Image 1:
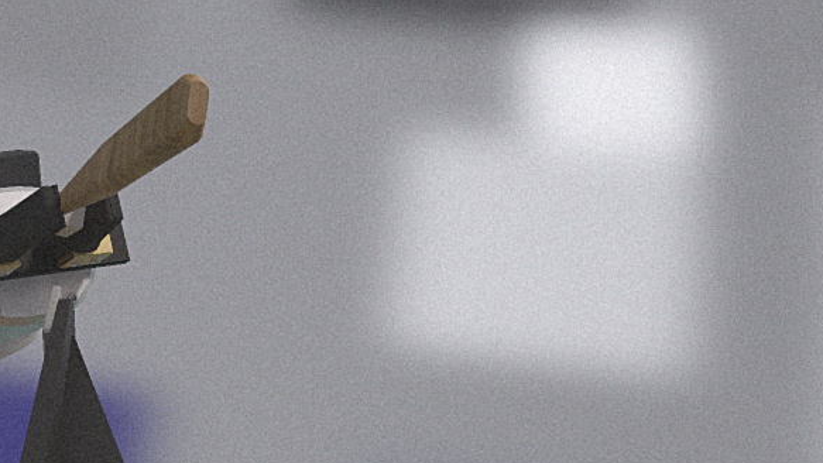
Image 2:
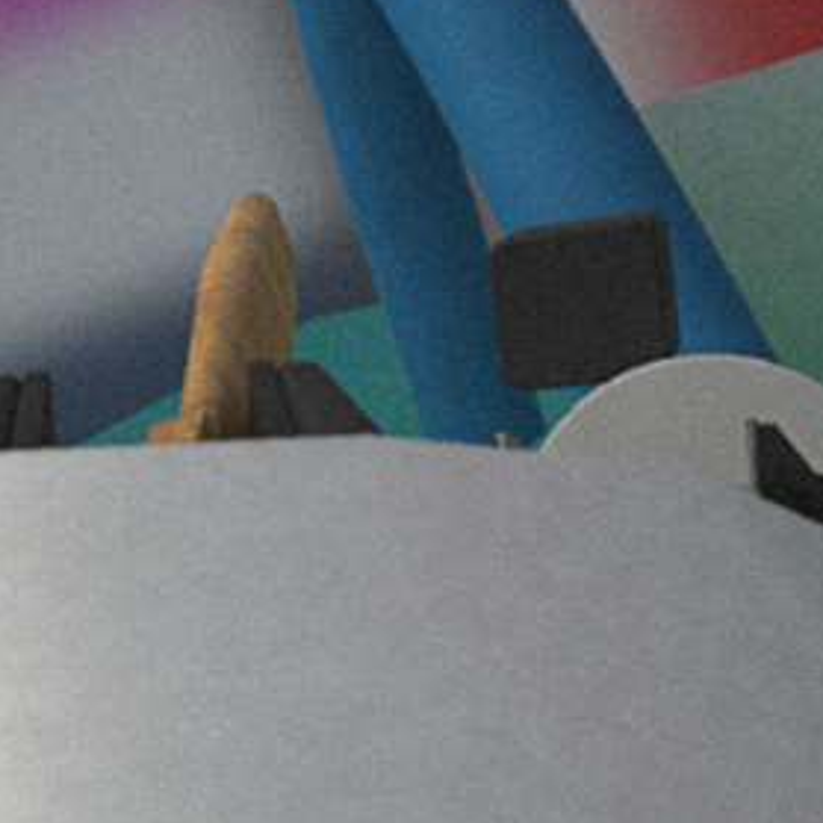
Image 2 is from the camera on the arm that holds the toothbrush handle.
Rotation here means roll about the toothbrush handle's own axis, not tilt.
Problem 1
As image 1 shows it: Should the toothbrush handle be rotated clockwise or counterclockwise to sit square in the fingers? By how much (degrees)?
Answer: Counterclockwise, 19.1°

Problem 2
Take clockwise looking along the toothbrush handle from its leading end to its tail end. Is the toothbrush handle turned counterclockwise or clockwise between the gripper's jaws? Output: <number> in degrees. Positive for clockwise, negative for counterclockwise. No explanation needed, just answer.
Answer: 19.1
